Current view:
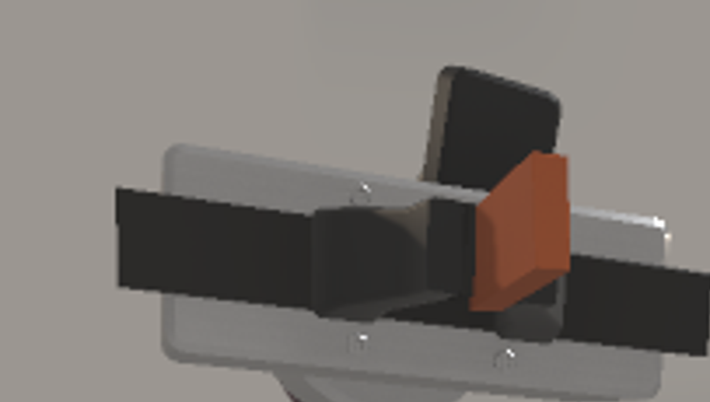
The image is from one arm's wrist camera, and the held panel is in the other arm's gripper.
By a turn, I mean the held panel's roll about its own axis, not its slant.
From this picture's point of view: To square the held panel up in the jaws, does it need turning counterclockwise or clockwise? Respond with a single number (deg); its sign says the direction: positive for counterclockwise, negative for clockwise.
-4
